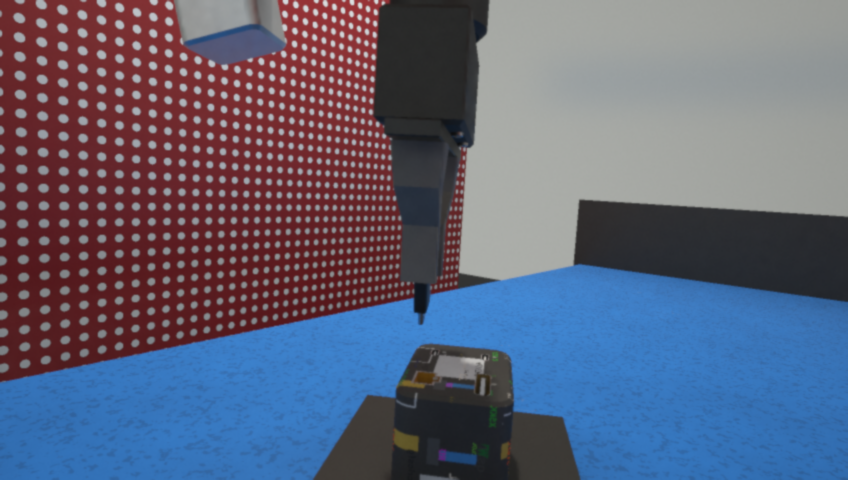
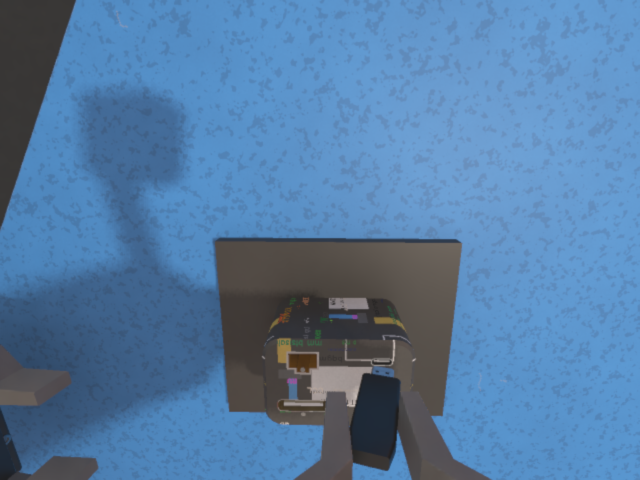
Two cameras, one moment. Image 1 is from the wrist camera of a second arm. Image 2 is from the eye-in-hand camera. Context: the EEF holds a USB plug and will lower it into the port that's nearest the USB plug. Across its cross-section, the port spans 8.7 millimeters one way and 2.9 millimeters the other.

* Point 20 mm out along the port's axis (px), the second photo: (390, 395)
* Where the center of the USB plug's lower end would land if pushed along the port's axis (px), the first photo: (419, 352)
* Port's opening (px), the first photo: (434, 352)
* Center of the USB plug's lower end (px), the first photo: (421, 320)
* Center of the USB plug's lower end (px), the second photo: (383, 369)
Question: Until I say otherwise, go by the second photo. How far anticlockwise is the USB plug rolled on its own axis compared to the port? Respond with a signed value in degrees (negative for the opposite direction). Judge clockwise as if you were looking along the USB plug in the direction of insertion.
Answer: 0
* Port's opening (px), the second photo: (381, 362)
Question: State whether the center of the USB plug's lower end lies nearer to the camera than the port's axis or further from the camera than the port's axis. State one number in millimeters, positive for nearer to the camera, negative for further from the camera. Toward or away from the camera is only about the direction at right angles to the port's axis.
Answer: +7.1
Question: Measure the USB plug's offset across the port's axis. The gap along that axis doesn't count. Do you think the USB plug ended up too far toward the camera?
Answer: Yes
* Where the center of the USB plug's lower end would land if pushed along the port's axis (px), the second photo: (377, 347)
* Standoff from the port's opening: 14.5 mm
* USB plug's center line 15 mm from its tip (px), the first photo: (422, 290)
